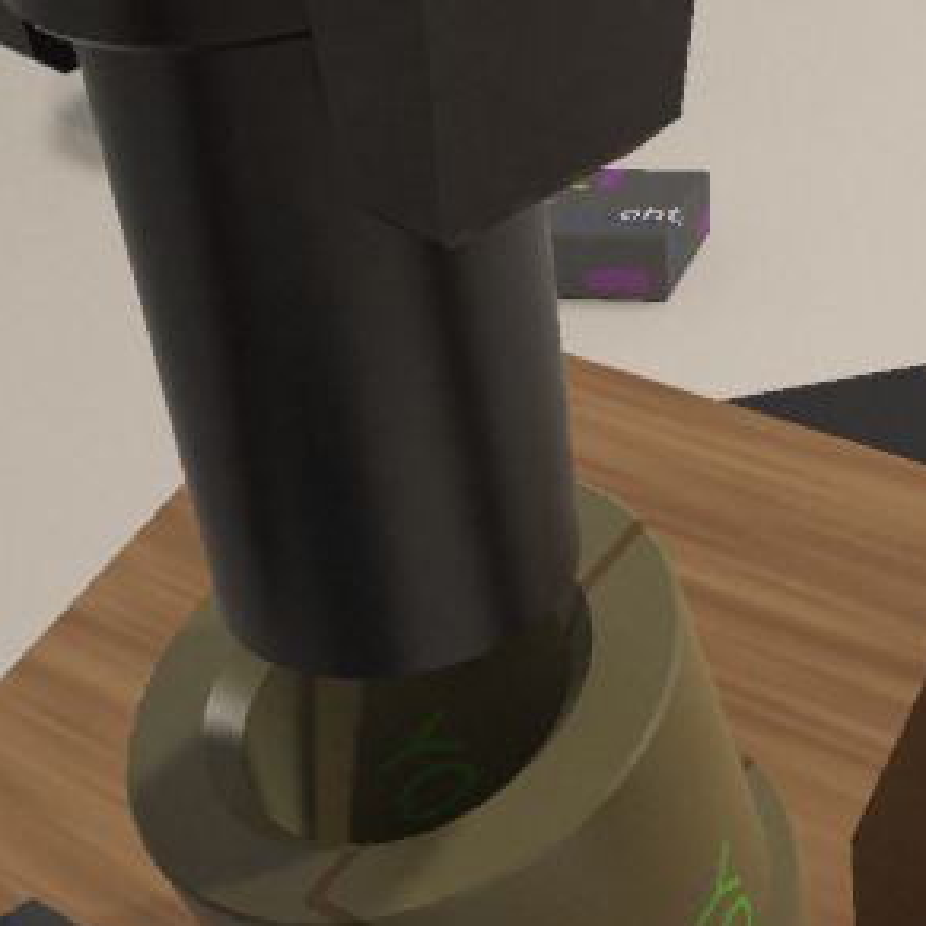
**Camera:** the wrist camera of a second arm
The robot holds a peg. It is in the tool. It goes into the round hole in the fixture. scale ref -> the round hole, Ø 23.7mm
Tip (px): [397, 564]
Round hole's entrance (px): [391, 683]
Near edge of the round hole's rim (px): [448, 798]
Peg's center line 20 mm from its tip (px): [341, 251]
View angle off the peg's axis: 57 degrees
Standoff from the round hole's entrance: 9.4 mm
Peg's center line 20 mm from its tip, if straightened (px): [270, 302]
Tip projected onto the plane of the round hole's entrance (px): [447, 667]
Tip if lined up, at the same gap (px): [339, 581]
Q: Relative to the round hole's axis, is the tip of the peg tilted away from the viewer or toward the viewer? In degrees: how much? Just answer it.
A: Toward, 6 degrees
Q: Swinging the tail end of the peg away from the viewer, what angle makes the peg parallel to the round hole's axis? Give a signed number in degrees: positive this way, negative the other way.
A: -6
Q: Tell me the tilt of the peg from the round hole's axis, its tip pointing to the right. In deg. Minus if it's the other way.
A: -14
